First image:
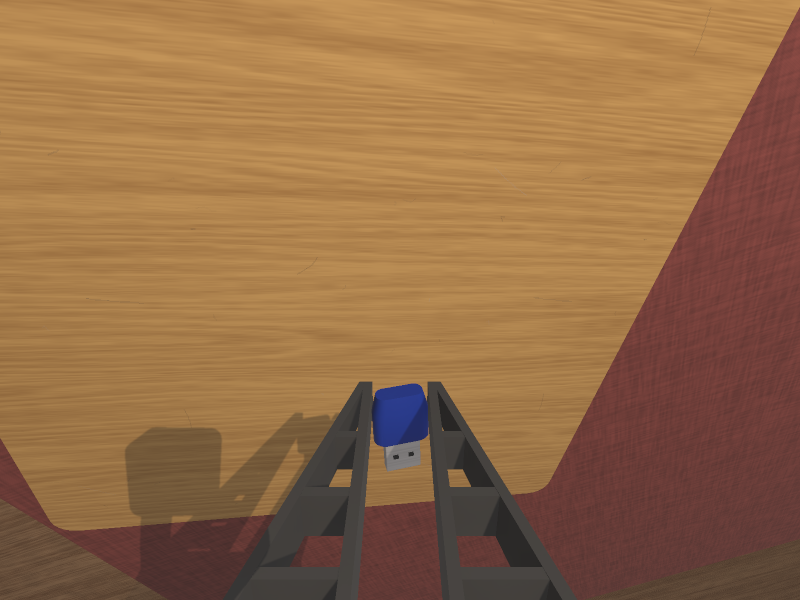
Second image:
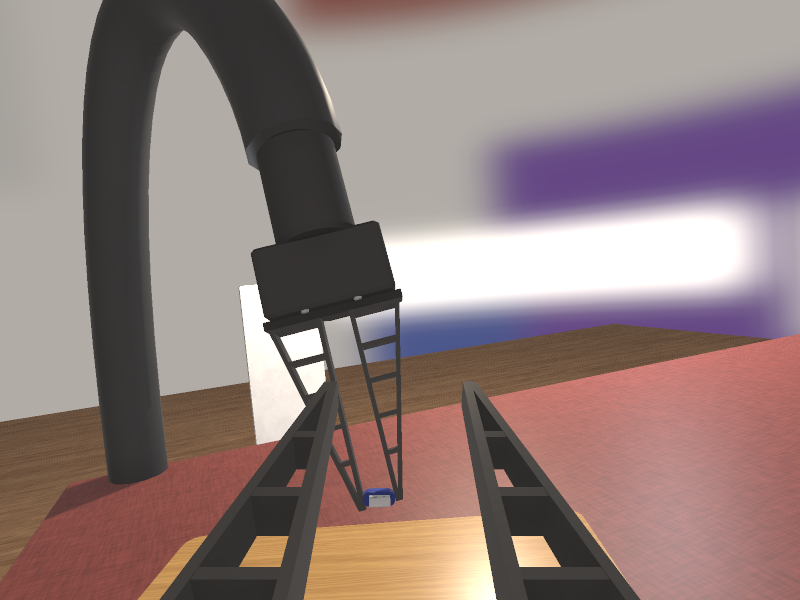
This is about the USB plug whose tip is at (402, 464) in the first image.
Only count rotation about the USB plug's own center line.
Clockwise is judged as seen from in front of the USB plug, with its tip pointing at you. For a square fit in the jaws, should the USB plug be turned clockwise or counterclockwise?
Counterclockwise
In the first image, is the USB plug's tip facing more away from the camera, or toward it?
Away
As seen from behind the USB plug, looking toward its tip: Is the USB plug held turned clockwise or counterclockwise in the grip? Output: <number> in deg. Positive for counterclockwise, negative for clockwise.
14
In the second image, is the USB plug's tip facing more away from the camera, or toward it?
Toward
